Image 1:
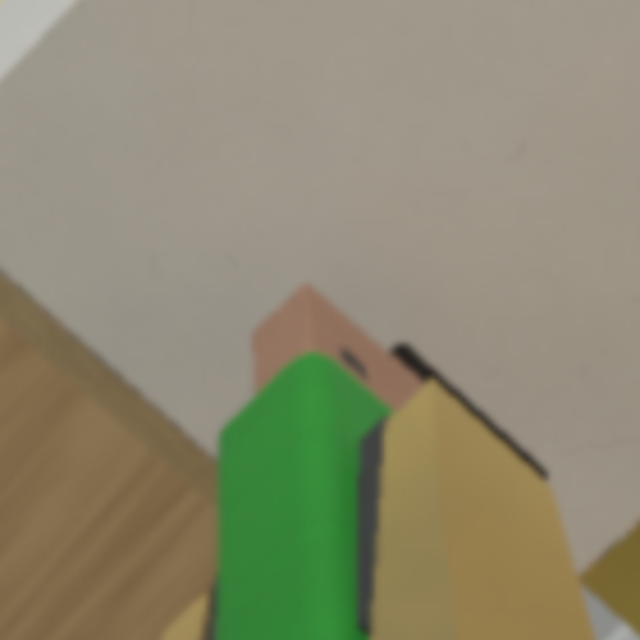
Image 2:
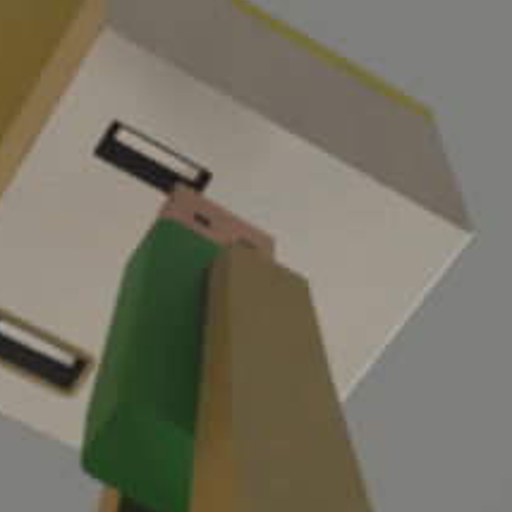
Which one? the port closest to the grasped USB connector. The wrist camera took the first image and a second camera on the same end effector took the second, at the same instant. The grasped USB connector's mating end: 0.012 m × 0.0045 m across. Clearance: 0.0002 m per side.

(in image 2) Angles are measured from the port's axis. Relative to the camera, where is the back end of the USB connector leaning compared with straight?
Toward the camera
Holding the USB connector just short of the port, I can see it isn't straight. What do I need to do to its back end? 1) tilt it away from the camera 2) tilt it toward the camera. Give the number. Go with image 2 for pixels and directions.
1
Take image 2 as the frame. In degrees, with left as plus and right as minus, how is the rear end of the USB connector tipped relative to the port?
+4°
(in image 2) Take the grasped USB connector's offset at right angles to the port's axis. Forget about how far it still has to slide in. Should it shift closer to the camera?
Yes
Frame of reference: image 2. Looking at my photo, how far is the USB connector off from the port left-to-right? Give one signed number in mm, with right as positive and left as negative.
+6.9 mm
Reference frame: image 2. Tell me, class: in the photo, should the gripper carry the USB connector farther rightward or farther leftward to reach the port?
It should carry it farther leftward.
